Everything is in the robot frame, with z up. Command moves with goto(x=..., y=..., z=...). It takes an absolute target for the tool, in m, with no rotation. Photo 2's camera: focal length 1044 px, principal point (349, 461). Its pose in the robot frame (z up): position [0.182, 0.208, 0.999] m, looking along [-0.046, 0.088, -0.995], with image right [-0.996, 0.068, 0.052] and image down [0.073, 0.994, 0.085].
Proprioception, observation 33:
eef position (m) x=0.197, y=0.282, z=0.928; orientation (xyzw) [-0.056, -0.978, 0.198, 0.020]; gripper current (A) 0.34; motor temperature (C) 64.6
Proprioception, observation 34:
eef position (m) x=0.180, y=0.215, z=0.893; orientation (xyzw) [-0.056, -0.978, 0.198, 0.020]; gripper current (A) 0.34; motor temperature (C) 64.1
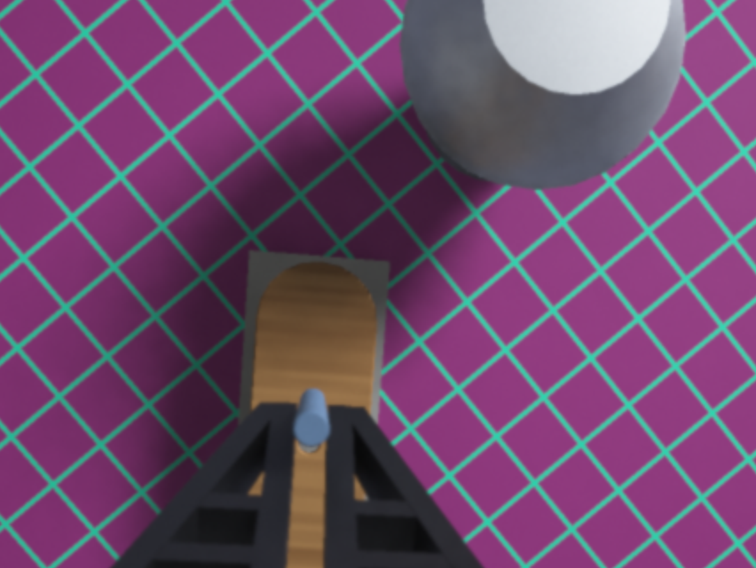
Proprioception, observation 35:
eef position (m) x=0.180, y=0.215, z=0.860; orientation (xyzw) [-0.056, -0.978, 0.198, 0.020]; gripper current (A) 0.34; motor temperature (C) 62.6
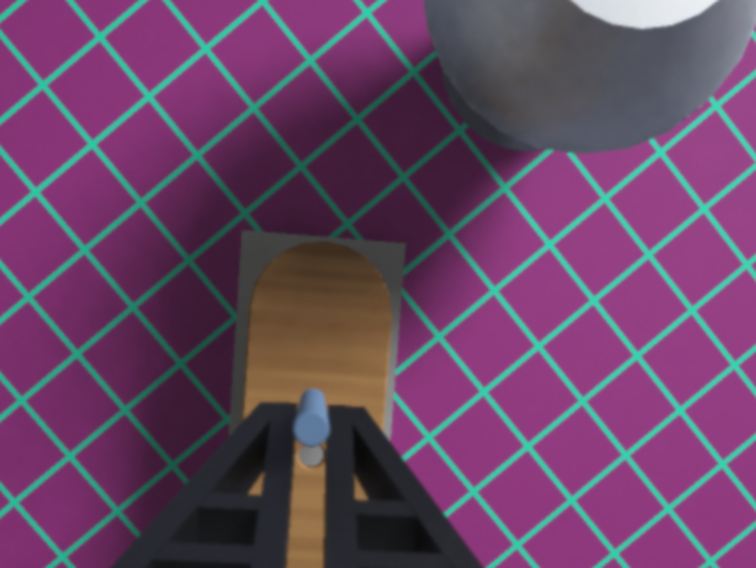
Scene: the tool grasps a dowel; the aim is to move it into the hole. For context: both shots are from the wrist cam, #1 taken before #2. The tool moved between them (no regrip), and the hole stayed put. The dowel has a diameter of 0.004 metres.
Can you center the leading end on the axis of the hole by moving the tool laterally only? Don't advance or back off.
goto(x=0.181, y=0.225, z=0.860)
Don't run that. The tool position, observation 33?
x=0.197, y=0.282, z=0.928
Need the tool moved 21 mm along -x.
goto(x=0.159, y=0.215, z=0.860)
